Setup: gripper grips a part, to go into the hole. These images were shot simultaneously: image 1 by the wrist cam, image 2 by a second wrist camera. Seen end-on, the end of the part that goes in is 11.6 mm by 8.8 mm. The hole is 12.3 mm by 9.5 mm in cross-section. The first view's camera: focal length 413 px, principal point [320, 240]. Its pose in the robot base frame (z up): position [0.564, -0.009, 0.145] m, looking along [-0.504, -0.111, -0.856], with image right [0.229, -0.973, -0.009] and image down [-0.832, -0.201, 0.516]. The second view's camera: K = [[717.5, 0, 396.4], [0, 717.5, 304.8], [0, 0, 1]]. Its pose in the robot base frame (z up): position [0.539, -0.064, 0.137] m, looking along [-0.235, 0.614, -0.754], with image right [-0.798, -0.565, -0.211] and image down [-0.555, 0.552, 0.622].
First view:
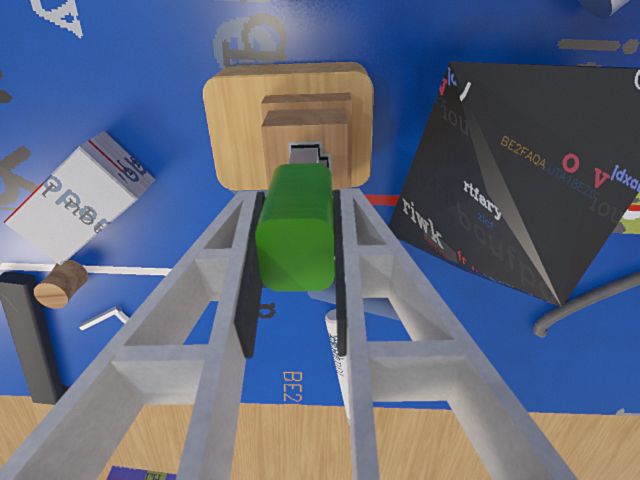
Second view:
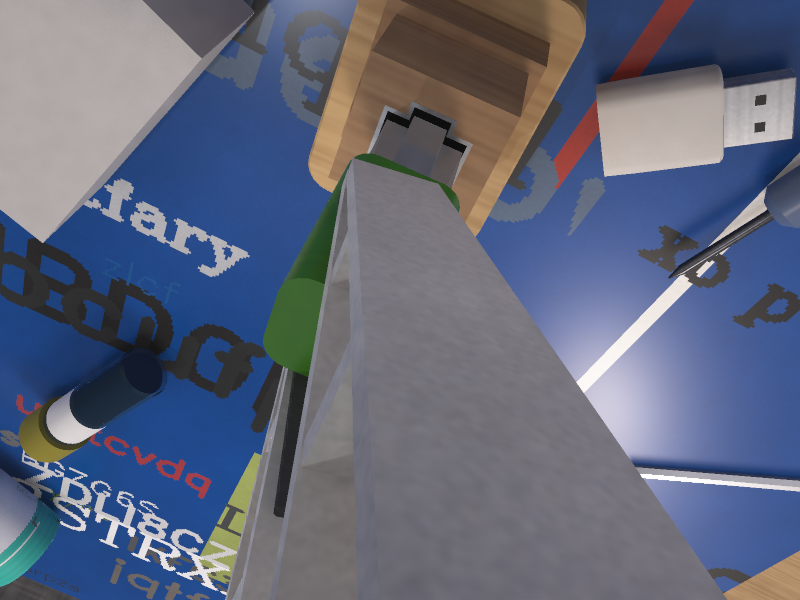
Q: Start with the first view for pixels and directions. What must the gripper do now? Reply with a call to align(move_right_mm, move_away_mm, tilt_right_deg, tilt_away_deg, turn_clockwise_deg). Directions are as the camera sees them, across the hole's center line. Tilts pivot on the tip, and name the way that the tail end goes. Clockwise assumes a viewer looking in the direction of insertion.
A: align(0.1, -0.1, 0, 0, 0)
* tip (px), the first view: [306, 169]
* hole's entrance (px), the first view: [306, 167]
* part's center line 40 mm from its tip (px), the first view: [296, 253]
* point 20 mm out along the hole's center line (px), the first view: [303, 200]
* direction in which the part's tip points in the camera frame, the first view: [0.01, -0.52, 0.86]
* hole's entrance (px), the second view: [418, 149]
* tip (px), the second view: [417, 154]
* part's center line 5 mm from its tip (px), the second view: [410, 171]
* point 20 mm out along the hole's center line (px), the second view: [388, 223]
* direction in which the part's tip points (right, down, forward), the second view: [0.21, -0.62, 0.75]
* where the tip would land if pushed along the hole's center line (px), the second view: [418, 150]
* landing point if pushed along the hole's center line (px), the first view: [306, 167]
